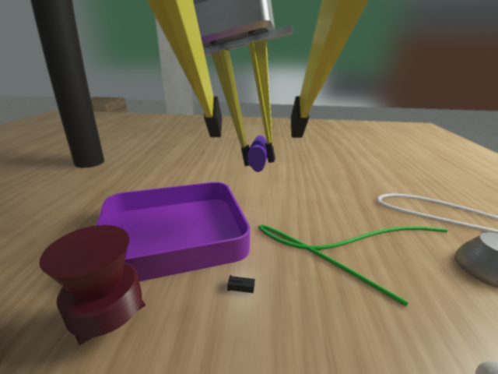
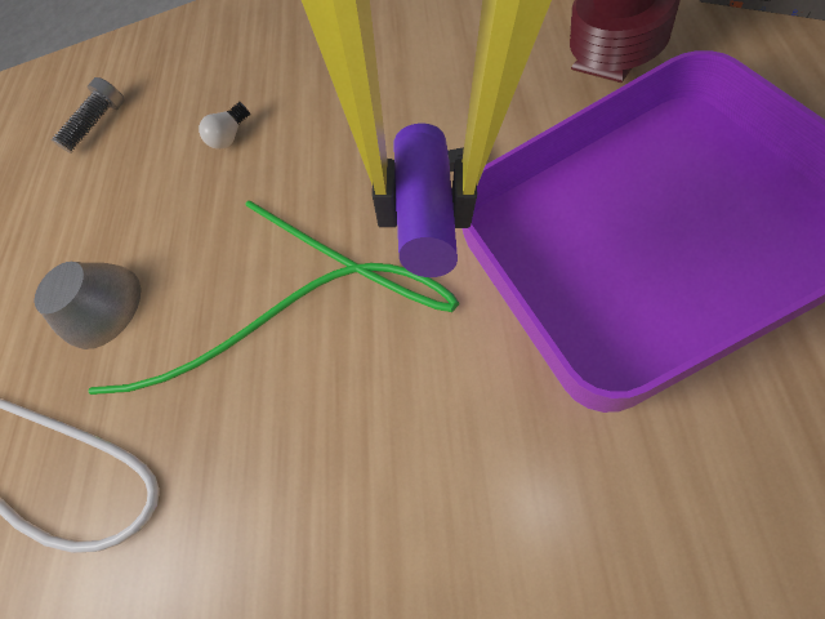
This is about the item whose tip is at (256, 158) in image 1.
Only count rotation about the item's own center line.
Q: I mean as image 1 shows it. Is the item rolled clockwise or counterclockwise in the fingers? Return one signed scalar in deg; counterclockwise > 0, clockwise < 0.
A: -8.5
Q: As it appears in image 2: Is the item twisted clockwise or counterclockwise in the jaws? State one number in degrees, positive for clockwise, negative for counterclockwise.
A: -8.5
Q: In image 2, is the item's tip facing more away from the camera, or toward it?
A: Away
